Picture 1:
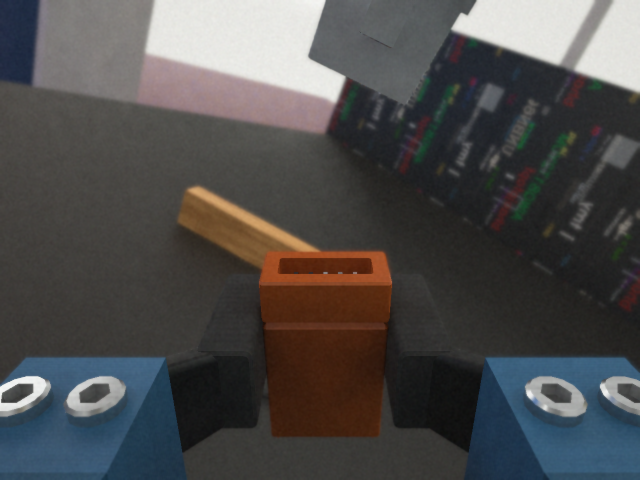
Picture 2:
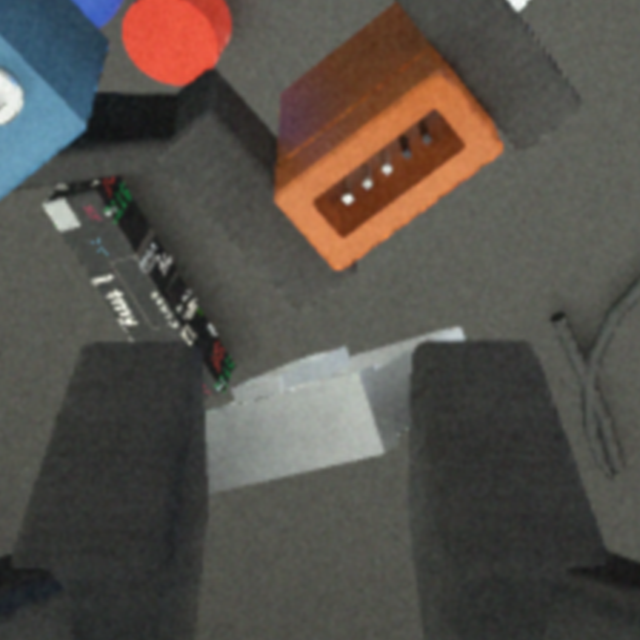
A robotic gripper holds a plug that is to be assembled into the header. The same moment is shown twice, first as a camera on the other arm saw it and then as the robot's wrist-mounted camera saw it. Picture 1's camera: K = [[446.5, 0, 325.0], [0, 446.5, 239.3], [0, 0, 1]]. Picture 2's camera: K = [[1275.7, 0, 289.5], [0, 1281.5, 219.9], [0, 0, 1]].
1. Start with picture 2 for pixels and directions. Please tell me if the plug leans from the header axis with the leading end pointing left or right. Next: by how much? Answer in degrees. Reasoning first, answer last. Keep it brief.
Leading end at (388, 378)
10 mm back along its center line: (322, 411)
If it were straight, that would be at (397, 447)
The difference has a component of 69.0 px left
At about 13.78 px/mm, that's 69.0 / 13.78 = 5.0 mm
Its tail end leans asin(5.0 / 10) = 30° that way, so its leading end points right
=> right, 30 degrees
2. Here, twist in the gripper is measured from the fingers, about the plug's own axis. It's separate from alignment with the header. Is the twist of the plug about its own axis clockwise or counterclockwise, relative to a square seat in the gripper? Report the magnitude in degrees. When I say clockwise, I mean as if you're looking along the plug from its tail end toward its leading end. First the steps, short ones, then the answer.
Across its leading end, its midline runs from (378, 348) to (399, 408)
Square in the fingers, that would run from (389, 347) to (388, 408)
So it's rolled about 22° counterclockwise
=> counterclockwise, 22 degrees
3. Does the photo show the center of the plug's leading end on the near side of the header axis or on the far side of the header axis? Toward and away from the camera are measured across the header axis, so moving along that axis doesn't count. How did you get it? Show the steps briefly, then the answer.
Picture 2: leading end at (388, 378), header at (388, 174)
Picture 1: leading end at (360, 73), header at (325, 265)
Let g be the gap along the axis, d the offset away from picture 2's camera, and s the offset to the right in picture 2
s ≈ -2.6 mm
In picture 2 it looks 15.8 mm out along the axis: 0.35 g + 0.94 d + 0.03 s = 15.8
In picture 1 it looks 27.6 mm out along the axis: 0.86 g + 0.45 d + 0.26 s = 27.6
Solving: g = 29.9 mm, d = 5.8 mm
=> far side
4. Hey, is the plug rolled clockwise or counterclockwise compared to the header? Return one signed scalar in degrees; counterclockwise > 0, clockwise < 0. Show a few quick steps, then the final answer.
Across its leading end, its midline runs from (378, 348) to (399, 408)
Matched to the header, that would run from (373, 350) to (404, 406)
So it's rolled about 13° clockwise
=> -13
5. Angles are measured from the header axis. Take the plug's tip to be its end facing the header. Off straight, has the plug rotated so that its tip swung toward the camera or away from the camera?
Away from the camera
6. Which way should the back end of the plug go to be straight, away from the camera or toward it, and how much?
Away from the camera, 18 degrees.
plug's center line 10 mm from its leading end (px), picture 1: (389, 9)
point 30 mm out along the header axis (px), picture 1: (325, 77)
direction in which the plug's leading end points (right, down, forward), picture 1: [-0.30, 0.50, 0.81]
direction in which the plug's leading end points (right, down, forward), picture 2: [0.55, -0.14, 0.83]
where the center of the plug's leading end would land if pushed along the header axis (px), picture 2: (370, 230)
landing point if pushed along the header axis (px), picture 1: (354, 255)
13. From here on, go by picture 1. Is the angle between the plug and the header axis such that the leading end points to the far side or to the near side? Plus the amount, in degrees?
far side, 30 degrees
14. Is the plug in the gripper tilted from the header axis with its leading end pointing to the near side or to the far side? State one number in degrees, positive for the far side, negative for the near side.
30
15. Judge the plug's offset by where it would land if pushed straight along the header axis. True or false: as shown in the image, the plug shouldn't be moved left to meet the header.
False
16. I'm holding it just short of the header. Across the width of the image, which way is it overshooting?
To the right.
